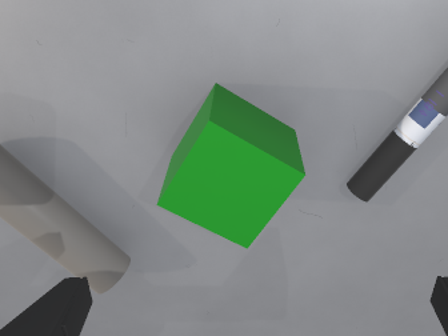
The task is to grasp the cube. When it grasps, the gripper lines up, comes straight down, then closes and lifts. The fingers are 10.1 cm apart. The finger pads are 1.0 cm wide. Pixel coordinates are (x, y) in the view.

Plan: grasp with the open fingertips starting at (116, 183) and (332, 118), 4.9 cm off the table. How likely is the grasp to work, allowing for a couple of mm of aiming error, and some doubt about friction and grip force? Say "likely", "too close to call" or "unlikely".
unlikely
